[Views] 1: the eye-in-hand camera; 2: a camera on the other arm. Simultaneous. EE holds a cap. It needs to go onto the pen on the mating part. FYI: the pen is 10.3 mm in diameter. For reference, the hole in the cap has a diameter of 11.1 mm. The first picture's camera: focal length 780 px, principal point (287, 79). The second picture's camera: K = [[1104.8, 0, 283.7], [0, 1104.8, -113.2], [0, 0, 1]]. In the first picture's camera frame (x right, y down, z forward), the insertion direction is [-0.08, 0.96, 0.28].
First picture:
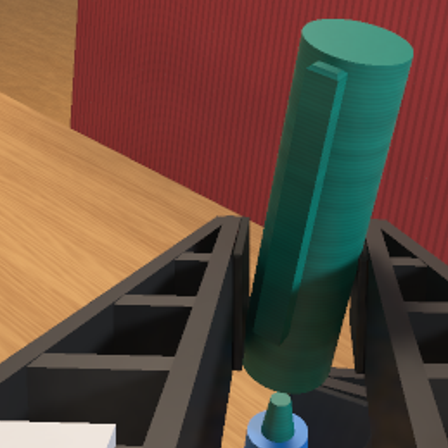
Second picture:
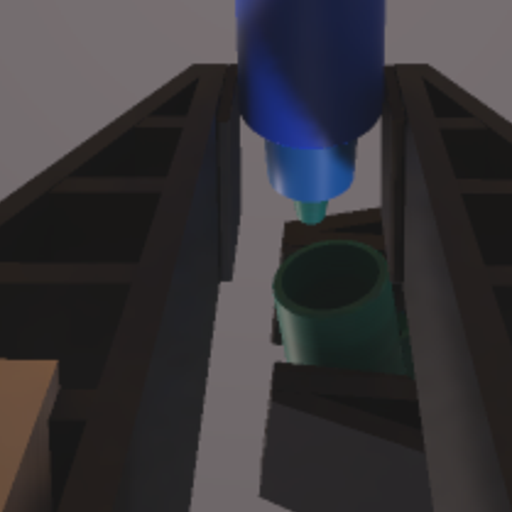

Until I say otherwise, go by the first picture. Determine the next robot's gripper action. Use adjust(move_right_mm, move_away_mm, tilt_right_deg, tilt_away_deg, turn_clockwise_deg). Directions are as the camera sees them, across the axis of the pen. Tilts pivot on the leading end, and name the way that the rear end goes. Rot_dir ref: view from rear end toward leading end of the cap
adjust(-0.2, 2.1, -6, 9, 0)
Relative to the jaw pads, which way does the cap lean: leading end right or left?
Left
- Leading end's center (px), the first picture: (285, 358)
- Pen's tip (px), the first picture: (280, 399)
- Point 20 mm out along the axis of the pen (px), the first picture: (291, 280)
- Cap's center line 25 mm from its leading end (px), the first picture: (317, 216)
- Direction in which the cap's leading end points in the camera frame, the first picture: [-0.17, 0.89, 0.42]
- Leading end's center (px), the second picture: (330, 275)
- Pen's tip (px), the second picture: (310, 214)
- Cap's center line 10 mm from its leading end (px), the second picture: (343, 347)
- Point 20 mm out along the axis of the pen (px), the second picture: (311, 348)
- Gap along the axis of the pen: 9 mm
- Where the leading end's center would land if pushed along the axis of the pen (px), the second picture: (330, 215)
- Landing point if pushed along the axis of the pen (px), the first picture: (280, 408)
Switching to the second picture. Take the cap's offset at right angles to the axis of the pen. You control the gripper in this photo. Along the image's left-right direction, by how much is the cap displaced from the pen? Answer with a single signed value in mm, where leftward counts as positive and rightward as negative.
-2 mm
